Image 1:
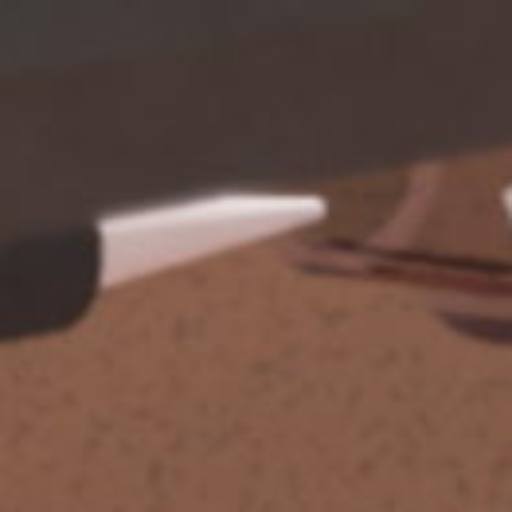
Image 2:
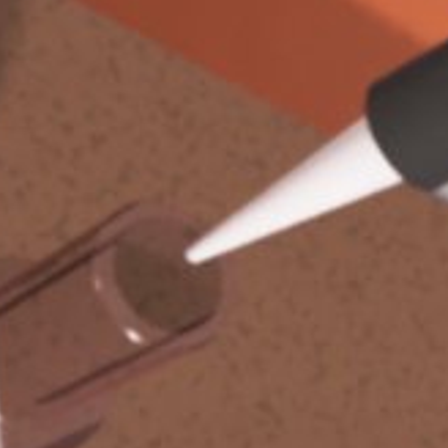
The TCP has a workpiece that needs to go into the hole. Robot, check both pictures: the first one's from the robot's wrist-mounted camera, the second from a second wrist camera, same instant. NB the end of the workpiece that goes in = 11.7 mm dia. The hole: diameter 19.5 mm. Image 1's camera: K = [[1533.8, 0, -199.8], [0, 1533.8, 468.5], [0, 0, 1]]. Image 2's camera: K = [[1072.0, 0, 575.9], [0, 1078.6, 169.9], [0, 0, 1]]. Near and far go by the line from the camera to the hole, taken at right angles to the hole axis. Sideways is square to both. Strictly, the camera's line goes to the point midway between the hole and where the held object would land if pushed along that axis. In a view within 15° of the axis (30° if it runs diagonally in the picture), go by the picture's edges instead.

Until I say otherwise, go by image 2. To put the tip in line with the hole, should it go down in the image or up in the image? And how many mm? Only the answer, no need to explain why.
Down, 1 mm

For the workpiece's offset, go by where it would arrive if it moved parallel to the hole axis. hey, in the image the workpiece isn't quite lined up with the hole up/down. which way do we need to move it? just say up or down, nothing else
down

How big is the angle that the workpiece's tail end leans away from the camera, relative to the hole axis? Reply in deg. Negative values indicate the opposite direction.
13

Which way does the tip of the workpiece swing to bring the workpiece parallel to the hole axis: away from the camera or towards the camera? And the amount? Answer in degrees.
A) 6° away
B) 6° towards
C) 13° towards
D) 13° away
D

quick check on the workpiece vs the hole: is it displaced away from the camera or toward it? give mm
away from the camera, 5 mm
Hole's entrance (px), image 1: (338,171)
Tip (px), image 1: (316,209)
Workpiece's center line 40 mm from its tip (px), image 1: (73,244)
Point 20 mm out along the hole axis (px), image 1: (243,151)
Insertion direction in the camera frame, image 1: [0.77, -0.01, 0.64]
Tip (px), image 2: (192,255)
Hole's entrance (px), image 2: (170,273)
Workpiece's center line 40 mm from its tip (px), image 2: (384,148)
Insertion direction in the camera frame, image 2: [-0.77, 0.37, 0.52]
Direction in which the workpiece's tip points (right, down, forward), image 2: [-0.85, 0.43, 0.31]
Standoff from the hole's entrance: 0 mm
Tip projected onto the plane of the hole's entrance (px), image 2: (190,256)
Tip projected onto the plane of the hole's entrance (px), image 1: (318,210)
